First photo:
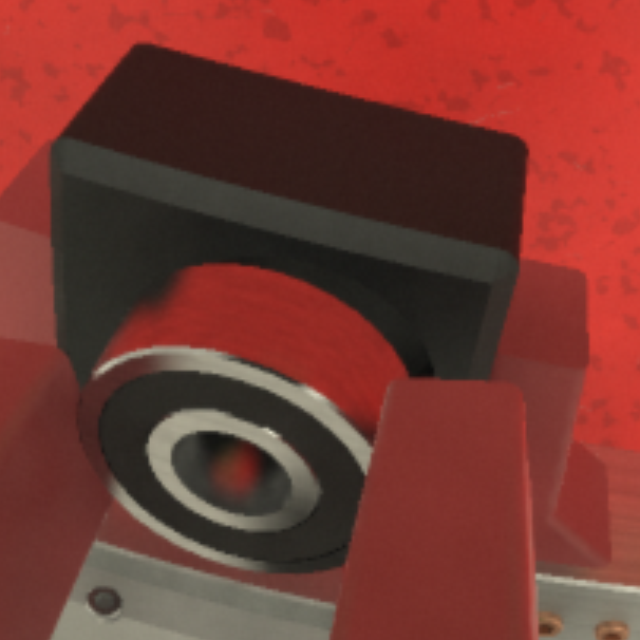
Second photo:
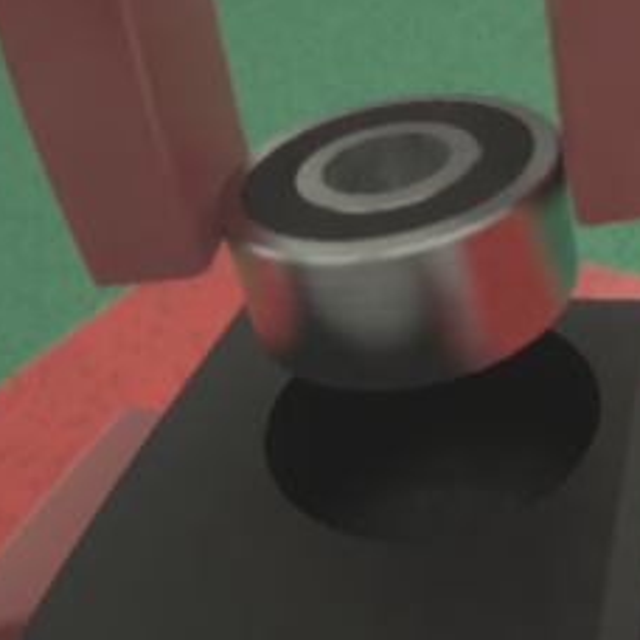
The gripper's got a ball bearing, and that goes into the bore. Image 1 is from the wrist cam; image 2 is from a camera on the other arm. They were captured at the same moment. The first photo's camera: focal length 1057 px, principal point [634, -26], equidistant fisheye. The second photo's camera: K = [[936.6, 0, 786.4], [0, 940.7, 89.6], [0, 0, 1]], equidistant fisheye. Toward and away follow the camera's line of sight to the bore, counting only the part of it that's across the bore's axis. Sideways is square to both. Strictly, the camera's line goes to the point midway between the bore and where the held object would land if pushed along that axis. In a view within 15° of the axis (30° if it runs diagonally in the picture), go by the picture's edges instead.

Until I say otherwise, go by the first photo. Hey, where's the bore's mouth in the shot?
[292, 370]
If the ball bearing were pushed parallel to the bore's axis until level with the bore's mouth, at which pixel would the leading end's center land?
[284, 325]
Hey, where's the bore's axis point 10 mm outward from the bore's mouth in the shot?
[268, 447]
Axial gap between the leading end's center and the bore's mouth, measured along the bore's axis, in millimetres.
8 mm
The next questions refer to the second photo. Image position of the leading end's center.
[414, 281]
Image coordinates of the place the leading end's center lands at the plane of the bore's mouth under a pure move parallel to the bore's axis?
[433, 365]
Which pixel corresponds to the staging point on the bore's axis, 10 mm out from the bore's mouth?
[401, 303]
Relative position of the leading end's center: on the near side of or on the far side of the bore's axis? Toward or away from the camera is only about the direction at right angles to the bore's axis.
far side
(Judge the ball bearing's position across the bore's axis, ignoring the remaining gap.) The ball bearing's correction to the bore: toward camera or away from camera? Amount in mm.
Toward camera, 5 mm.
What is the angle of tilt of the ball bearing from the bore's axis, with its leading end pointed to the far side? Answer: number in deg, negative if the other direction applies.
-1
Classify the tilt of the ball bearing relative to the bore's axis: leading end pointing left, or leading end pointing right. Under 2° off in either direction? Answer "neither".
neither
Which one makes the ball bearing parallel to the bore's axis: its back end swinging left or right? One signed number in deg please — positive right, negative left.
+1
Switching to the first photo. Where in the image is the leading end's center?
[263, 387]
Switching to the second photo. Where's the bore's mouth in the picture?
[428, 410]
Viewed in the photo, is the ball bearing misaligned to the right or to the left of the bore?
Right
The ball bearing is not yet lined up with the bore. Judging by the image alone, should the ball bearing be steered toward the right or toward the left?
Toward the left
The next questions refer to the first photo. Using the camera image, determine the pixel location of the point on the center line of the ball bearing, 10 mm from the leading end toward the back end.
[231, 473]
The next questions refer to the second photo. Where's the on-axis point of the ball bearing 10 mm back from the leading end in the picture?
[386, 164]
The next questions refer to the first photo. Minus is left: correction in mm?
2 mm
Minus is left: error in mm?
-2 mm
